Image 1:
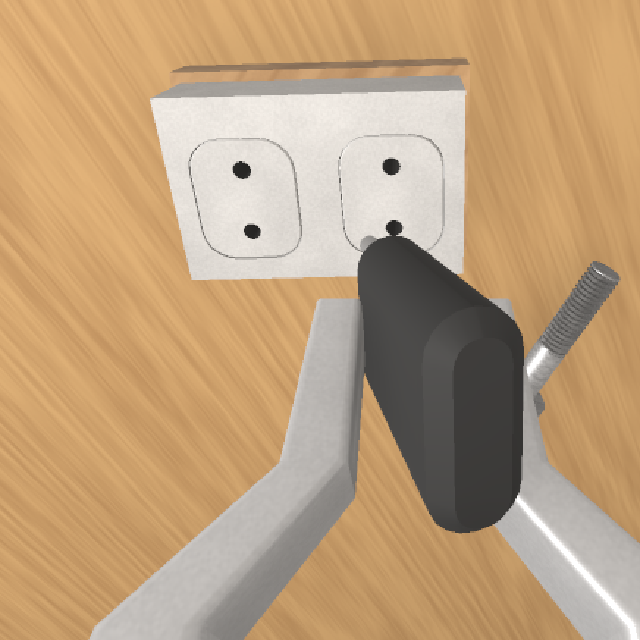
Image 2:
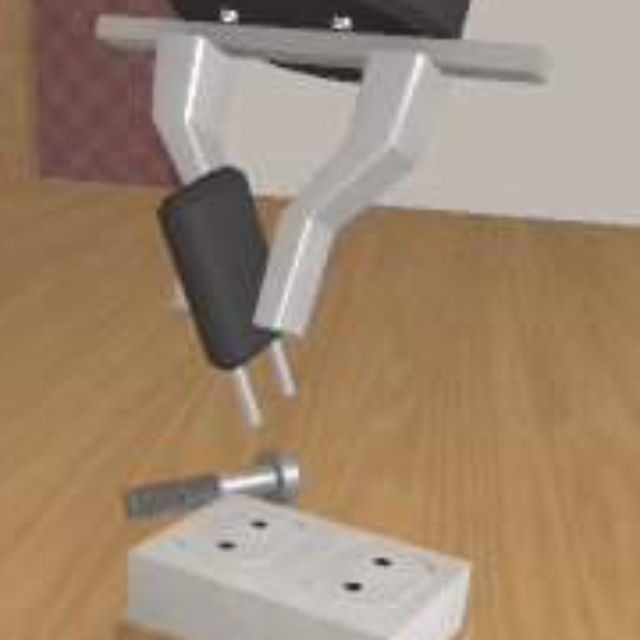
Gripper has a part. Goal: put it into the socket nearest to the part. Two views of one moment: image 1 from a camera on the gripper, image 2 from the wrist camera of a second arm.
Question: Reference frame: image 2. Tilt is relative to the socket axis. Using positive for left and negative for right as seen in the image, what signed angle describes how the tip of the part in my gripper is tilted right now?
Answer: -21°
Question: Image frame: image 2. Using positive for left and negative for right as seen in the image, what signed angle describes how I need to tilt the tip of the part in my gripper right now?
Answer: 21°
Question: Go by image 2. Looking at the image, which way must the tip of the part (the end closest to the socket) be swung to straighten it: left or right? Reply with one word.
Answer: left
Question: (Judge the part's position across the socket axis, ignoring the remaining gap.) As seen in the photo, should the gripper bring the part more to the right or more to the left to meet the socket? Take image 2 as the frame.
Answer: It should bring it more to the left.
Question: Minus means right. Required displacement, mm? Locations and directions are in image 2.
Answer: 6 mm
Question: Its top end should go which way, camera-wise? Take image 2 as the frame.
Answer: Away from the camera.
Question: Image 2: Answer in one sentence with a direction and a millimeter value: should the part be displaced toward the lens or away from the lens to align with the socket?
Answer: It should be displaced 3 mm toward the lens.
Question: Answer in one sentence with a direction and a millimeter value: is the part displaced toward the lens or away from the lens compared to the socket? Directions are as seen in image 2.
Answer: It is displaced 3 mm away from the lens.
